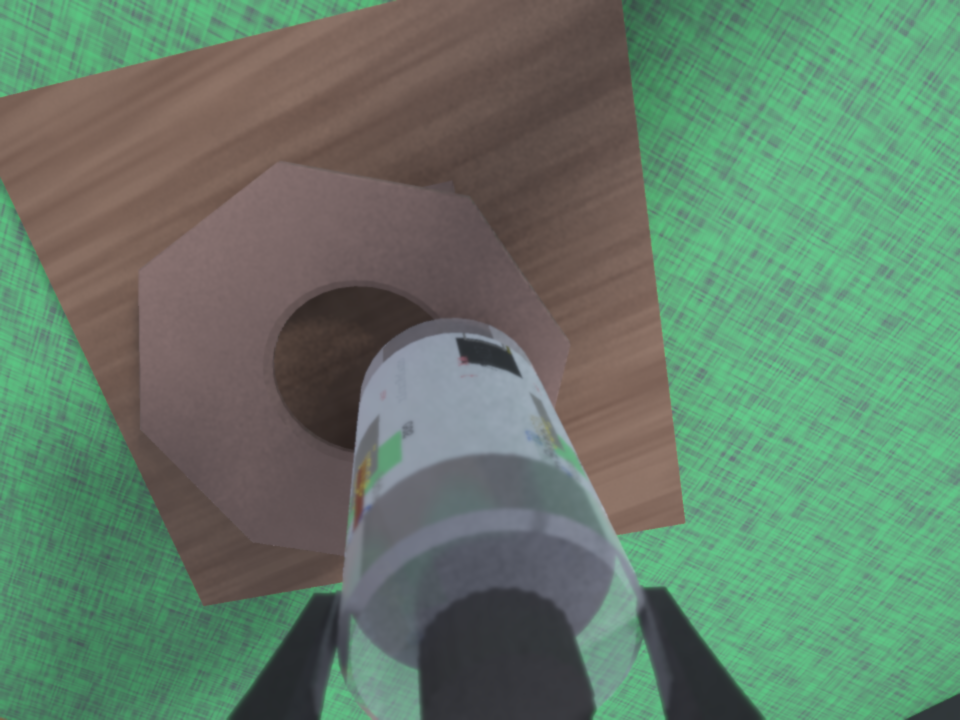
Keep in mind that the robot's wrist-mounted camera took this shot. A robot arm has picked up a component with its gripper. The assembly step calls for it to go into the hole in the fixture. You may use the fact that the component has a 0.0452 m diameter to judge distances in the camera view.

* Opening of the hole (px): [363, 377]
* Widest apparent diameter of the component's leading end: 162 px
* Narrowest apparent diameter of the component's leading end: 145 px
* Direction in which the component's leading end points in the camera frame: [-0.12, -0.38, 0.92]
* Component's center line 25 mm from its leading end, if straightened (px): [444, 449]
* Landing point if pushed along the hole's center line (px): [450, 395]
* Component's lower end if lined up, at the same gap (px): [362, 381]
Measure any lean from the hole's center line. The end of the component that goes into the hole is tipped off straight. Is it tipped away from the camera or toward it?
away
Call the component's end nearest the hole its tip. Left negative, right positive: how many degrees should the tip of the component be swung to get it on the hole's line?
7°
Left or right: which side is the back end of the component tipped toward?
Right
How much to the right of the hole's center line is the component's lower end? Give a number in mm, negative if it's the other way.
22.7
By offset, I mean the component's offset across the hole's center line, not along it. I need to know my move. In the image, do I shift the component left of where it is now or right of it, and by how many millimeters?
Left of it, 22.7 mm
